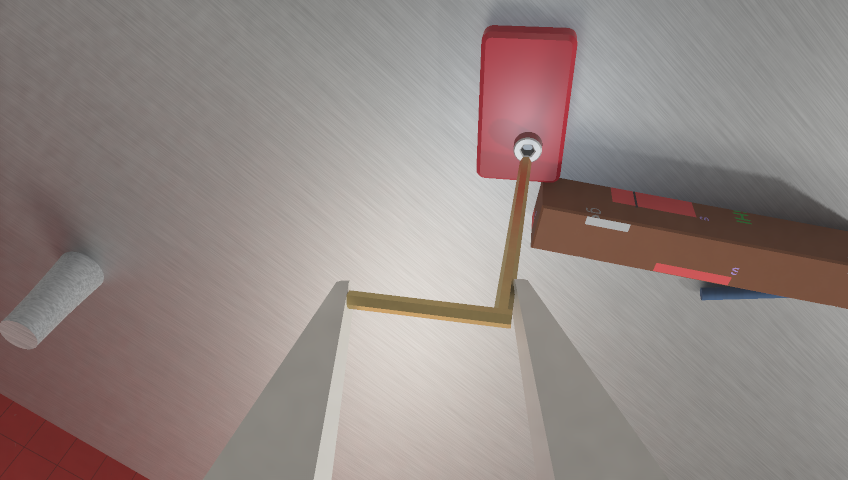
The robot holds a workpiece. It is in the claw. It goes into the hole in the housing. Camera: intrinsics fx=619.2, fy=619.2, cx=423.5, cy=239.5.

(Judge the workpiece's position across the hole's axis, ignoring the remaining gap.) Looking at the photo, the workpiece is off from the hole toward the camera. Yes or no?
No
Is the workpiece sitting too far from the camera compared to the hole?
Yes
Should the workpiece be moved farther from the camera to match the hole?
No
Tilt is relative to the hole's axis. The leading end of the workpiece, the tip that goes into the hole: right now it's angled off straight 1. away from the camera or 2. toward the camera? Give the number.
1
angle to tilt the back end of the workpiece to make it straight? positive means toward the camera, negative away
-9°
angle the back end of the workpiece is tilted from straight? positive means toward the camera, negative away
+9°
